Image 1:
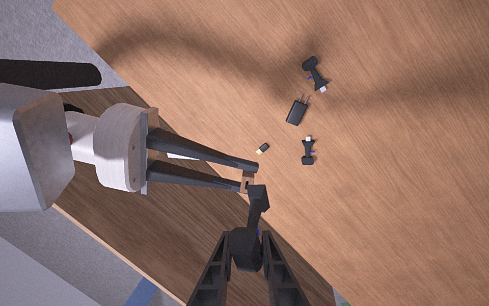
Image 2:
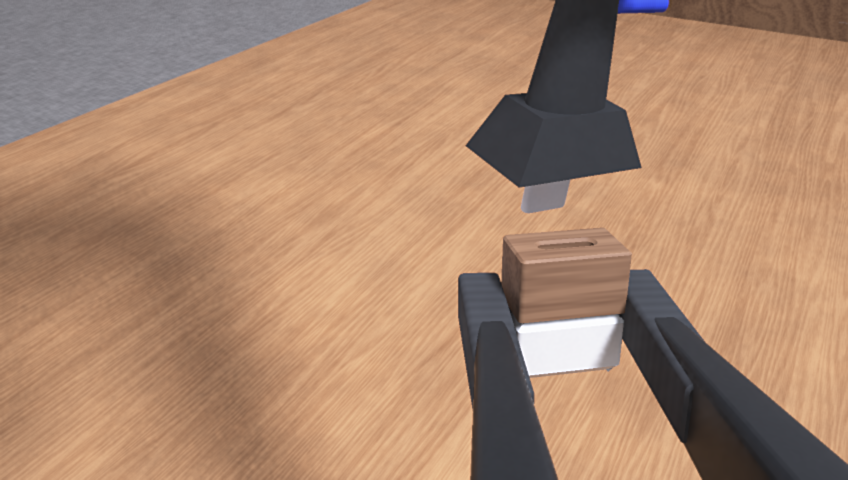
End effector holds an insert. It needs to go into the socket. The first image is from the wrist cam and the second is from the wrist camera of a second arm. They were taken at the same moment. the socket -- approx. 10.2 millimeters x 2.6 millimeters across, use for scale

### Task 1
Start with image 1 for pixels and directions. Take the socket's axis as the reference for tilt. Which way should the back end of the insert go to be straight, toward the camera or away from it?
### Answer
Toward the camera, by 4°.

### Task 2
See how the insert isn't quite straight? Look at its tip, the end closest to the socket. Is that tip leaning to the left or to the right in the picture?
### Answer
Right

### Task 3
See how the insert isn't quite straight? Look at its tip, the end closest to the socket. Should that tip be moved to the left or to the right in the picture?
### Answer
Left

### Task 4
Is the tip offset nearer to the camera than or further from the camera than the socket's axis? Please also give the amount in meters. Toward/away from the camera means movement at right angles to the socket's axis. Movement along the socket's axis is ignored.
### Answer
further, 0.002 m

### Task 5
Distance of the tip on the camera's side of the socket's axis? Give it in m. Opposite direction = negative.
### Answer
-0.002

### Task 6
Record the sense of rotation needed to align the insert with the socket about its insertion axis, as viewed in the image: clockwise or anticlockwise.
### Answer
clockwise

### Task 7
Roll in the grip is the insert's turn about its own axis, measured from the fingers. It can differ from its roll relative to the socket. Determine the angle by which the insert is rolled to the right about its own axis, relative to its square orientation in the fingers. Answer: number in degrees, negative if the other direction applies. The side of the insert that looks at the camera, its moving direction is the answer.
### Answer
-12

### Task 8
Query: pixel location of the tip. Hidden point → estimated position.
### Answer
(260, 188)

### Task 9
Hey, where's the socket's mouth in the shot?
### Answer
(246, 185)

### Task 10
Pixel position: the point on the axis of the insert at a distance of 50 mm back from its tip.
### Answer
(249, 235)

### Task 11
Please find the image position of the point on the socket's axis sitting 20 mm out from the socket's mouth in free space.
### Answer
(245, 199)

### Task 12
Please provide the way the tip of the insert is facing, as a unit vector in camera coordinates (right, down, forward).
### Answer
[0.23, -0.50, 0.83]

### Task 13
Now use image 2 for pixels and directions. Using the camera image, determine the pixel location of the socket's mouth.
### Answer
(566, 243)

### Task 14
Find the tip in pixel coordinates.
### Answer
(542, 207)

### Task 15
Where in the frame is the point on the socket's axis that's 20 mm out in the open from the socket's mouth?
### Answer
(574, 130)

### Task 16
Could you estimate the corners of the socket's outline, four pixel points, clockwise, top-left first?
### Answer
(535, 242), (590, 238), (596, 244), (540, 248)

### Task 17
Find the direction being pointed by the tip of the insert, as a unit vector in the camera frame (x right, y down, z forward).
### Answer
[-0.11, 0.86, 0.50]

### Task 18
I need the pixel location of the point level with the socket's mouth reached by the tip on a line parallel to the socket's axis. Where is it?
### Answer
(542, 216)

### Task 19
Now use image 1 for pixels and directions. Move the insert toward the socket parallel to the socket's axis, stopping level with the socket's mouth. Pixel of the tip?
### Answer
(260, 187)
